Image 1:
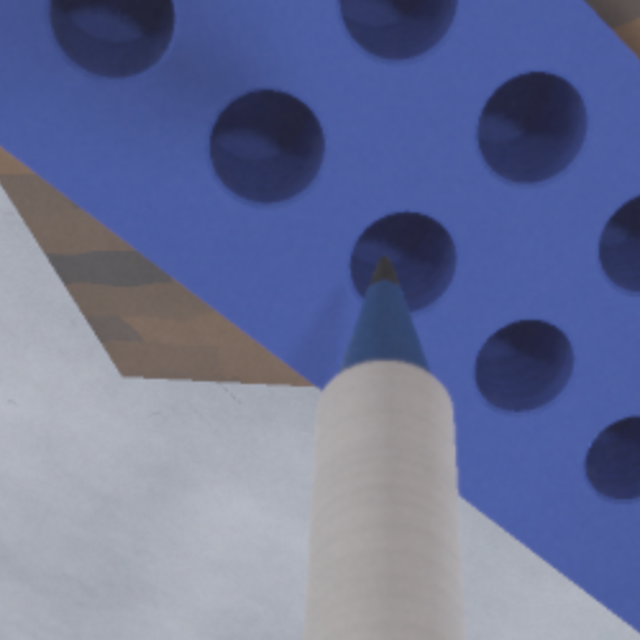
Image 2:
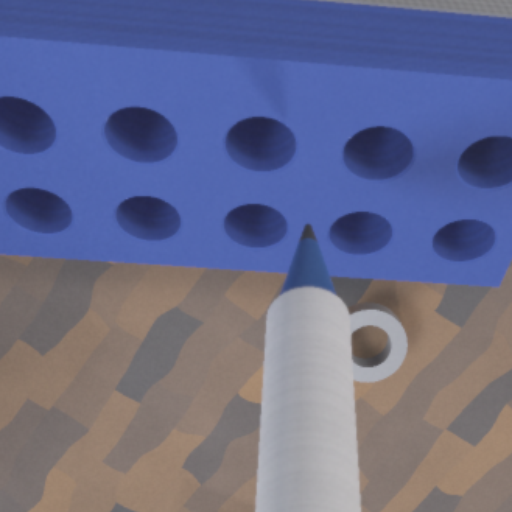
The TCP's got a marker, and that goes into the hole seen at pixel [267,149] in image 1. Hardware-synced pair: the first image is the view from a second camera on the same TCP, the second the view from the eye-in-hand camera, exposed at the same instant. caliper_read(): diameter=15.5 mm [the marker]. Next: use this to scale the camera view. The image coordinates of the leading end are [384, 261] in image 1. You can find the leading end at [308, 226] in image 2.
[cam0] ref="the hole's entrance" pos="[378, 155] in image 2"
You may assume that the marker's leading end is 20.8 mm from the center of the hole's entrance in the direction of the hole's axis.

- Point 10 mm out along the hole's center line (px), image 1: [274, 172]
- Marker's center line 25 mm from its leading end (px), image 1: [384, 379]
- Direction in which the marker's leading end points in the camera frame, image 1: [0.00, -0.67, 0.74]
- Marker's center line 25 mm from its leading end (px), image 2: [308, 298]
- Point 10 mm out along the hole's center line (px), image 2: [380, 187]
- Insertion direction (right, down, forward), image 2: [0.00, -0.83, 0.55]
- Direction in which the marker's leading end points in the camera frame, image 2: [0.00, -0.67, 0.74]
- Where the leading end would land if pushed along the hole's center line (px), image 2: [308, 159]
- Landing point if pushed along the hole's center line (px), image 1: [362, 205]
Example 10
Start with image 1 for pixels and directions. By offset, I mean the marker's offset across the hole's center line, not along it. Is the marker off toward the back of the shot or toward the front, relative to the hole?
Toward the back
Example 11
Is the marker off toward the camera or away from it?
away
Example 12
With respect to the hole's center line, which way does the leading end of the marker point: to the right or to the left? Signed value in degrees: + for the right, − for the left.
11
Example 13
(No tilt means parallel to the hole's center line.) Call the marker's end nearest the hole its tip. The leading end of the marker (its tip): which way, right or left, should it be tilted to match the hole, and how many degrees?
Left, 11°
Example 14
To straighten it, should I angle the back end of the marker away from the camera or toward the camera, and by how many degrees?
Toward the camera, 8 degrees
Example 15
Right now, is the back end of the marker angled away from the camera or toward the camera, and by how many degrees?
Away from the camera, 8 degrees
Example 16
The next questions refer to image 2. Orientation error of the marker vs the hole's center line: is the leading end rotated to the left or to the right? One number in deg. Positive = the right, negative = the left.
-1
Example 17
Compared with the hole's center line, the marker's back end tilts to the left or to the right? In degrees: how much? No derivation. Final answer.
Right, 1°
